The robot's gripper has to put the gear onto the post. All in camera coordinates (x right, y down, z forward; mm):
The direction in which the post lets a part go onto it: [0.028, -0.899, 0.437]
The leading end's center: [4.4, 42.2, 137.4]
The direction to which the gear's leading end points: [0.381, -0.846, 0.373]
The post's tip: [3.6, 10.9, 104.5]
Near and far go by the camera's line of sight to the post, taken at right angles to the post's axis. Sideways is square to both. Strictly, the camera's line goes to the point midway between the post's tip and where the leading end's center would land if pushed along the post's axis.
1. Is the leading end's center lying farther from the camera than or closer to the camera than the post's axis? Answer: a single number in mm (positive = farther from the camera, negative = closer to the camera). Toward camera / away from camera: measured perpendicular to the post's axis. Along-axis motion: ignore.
43.3
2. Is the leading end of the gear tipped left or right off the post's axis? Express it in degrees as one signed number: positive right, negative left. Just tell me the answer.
21
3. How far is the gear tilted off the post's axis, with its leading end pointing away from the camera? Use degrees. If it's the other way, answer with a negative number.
-2
